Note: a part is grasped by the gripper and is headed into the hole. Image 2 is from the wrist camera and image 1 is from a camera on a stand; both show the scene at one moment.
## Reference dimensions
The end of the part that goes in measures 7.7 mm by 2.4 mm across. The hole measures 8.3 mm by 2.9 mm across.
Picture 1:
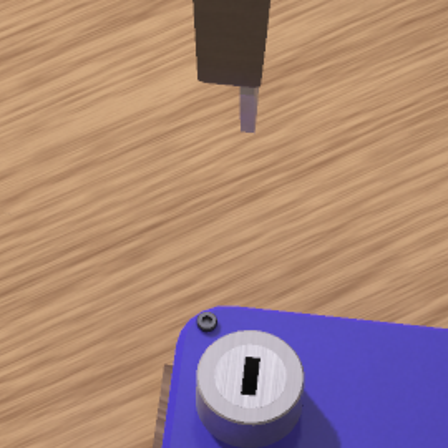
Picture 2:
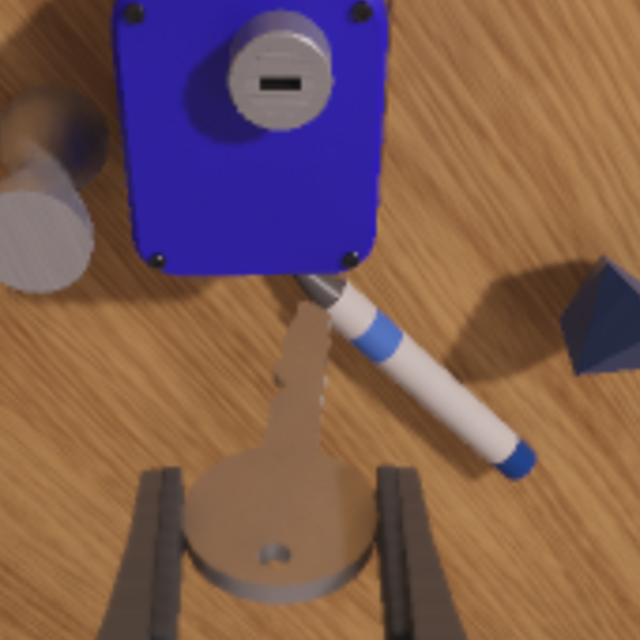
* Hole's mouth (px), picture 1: [250, 376]
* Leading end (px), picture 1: [248, 126]
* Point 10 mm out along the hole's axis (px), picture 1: [252, 350]
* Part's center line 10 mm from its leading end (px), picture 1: [249, 95]
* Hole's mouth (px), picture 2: [280, 83]
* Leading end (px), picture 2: [306, 308]
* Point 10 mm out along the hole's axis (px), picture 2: [280, 109]
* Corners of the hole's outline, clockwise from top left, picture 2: [259, 76], [301, 76], [301, 90], [259, 90]
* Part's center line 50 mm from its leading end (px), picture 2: [276, 548]
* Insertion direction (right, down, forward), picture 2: [-0.01, -0.73, 0.68]
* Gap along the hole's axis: 76.7 mm
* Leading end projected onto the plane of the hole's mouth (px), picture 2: [298, 68]
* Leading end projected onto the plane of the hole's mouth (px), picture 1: [236, 358]
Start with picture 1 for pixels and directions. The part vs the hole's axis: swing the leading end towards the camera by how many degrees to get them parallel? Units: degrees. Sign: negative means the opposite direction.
5
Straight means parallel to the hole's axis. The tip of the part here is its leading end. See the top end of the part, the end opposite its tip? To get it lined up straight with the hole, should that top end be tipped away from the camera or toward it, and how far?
Away from the camera, 5 degrees.
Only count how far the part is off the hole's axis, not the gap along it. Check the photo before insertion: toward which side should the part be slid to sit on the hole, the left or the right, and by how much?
The right, 2.9 mm
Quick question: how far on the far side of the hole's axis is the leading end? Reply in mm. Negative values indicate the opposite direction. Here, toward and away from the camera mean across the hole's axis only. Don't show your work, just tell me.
3.7
